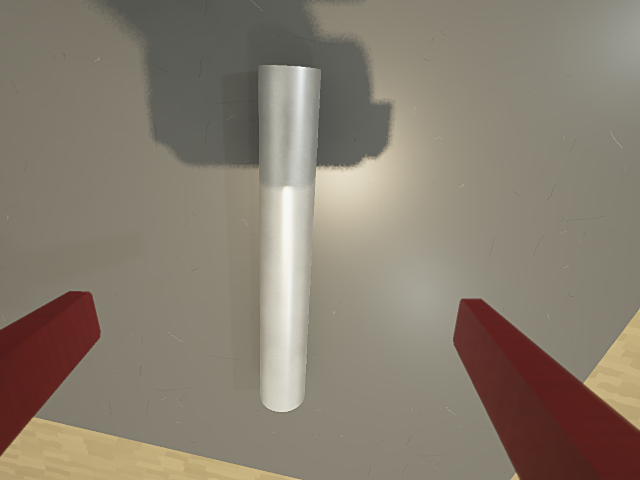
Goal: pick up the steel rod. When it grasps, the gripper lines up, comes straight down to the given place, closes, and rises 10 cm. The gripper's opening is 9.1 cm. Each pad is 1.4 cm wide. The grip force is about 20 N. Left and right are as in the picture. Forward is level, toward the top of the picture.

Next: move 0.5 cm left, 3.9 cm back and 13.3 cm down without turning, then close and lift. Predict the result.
It's held firmly, and lifts cleanly.

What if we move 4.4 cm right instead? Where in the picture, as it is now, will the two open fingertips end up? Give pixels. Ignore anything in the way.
[271, 313] and [630, 320]

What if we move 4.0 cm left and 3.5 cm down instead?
[37, 257] and [304, 262]

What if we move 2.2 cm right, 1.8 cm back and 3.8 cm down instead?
[225, 300] and [474, 304]

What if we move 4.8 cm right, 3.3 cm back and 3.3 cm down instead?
[297, 341] and [544, 346]

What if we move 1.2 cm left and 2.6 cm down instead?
[103, 268] and [389, 273]

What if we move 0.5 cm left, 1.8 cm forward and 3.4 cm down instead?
[127, 206] and [412, 211]
